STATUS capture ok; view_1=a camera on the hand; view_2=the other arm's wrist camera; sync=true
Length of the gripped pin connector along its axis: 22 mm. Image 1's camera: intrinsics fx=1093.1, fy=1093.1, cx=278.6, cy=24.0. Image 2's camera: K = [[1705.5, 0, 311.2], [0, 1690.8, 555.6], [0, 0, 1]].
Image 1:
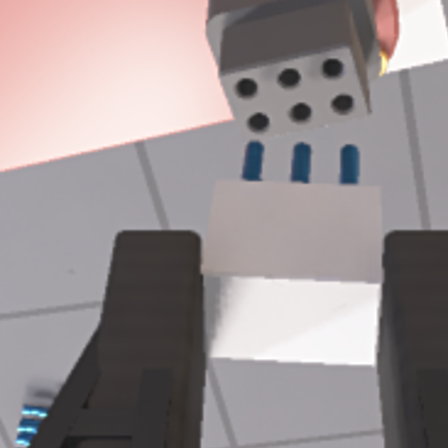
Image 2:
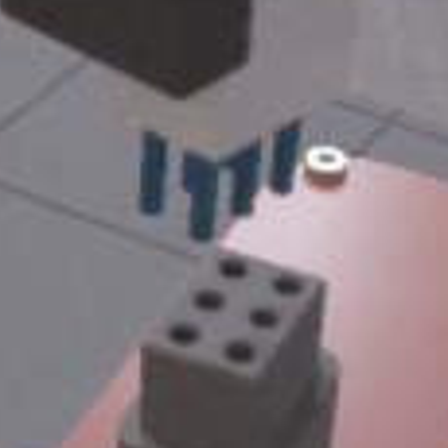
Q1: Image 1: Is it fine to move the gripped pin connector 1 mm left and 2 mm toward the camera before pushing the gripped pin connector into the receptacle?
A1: No. Tilt the gripped pin connector's rear end 4 degrees right, pivoting on its tip. Roll it 16 degrees counterclockwise, as seen from its rear end. Then make that move, and push it straight in.
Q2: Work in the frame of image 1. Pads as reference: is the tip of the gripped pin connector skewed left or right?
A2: Right
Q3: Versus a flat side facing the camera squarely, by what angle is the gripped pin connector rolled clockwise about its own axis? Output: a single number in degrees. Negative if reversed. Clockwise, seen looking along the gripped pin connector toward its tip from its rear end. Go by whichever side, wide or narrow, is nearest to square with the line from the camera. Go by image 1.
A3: -3
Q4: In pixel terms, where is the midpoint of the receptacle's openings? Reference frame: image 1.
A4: (295, 96)
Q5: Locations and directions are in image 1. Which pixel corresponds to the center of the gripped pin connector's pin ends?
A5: (302, 168)
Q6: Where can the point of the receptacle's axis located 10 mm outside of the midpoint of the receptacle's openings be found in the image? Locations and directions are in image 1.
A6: (296, 150)
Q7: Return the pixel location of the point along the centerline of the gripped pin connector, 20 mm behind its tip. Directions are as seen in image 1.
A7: (291, 306)
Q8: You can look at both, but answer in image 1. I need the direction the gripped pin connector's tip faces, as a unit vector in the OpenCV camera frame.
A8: [0.07, -0.53, 0.85]
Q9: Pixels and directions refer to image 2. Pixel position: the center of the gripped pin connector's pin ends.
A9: (217, 199)
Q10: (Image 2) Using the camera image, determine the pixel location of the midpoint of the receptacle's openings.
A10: (237, 308)
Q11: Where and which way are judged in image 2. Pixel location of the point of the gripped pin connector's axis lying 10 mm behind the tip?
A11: (227, 86)
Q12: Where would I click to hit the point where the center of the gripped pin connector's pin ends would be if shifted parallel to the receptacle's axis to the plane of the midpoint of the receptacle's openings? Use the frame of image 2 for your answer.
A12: (212, 300)
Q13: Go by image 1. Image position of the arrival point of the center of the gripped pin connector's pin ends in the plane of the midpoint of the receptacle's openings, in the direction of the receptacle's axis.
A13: (300, 111)
